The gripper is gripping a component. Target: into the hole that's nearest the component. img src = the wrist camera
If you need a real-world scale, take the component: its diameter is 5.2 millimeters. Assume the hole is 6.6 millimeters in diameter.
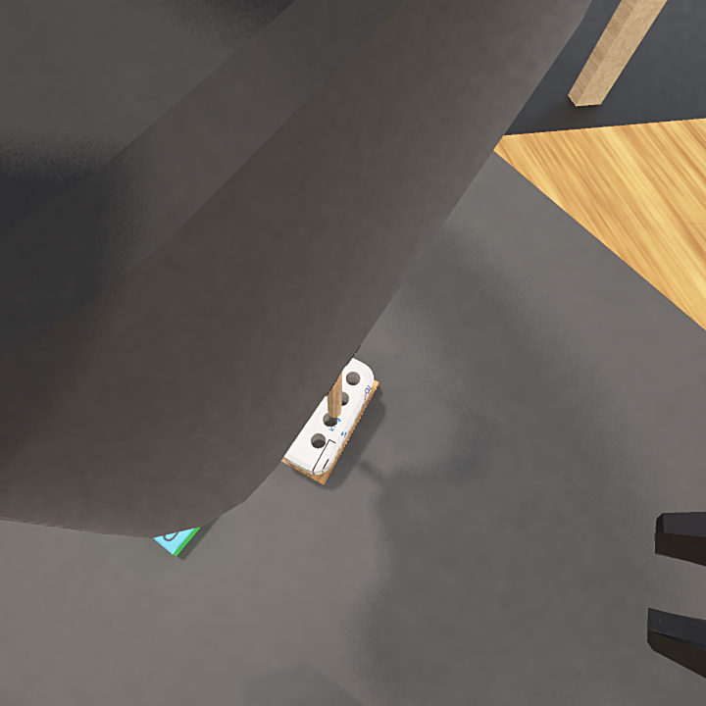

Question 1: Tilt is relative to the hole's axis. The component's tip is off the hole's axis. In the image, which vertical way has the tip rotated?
Down
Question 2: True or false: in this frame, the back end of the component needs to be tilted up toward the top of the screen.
False
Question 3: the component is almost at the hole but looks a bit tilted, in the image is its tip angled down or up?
its tip is angled down.
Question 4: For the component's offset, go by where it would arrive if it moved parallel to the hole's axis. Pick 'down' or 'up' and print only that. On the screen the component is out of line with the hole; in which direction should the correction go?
up
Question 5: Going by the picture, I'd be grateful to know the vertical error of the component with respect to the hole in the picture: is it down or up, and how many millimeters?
Down, 0.9 mm
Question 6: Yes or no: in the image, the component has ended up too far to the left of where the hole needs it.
No
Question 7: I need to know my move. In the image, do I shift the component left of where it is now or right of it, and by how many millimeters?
Left of it, 1.6 mm
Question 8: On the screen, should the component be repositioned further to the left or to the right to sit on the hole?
It should be repositioned further to the left.
